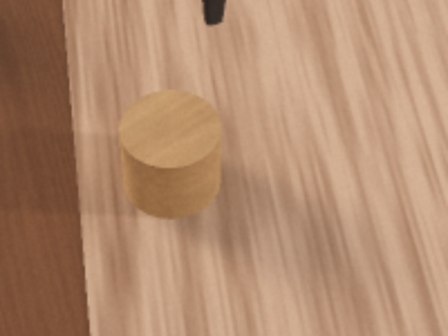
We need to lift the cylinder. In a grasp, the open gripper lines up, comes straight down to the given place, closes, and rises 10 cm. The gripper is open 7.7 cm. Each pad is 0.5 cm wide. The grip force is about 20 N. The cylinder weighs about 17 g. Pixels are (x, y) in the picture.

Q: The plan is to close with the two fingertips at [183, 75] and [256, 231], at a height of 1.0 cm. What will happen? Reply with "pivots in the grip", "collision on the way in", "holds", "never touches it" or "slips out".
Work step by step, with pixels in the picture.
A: Way in: clear.
The fingers overlap it by 1.9 cm from their tips.
They meet a corner or a slope.
That's too steep for friction to hold.
Answer: slips out
